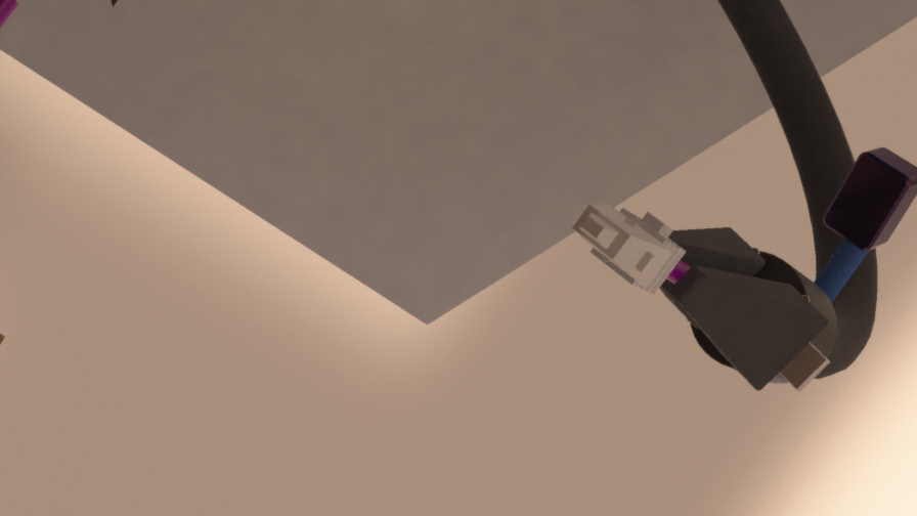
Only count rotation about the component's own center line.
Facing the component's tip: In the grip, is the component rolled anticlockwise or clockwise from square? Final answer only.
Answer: anticlockwise
